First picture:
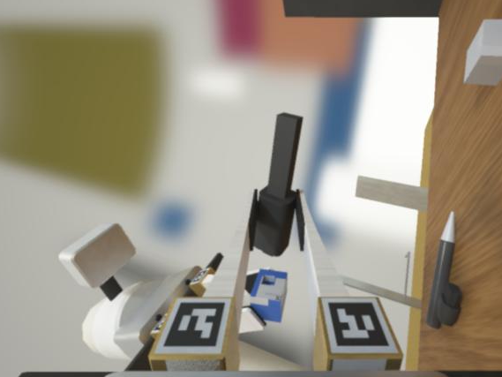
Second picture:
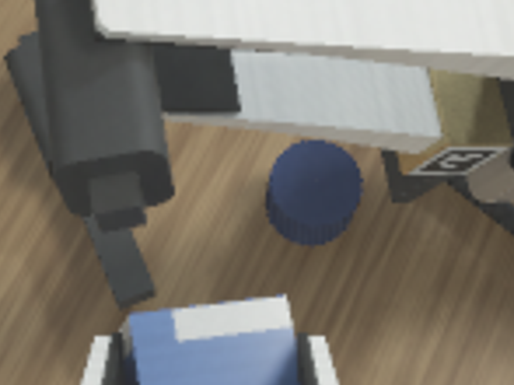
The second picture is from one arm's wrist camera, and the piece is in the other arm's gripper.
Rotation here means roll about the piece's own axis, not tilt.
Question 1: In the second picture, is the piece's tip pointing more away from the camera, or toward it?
Toward

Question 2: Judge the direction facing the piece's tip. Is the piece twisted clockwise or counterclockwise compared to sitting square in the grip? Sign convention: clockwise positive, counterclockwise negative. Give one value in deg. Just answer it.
-27.4

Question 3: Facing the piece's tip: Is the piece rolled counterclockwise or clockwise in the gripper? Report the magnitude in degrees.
Counterclockwise, 27.4°

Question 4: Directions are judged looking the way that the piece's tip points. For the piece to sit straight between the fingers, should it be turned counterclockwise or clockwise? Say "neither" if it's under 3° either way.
Counterclockwise
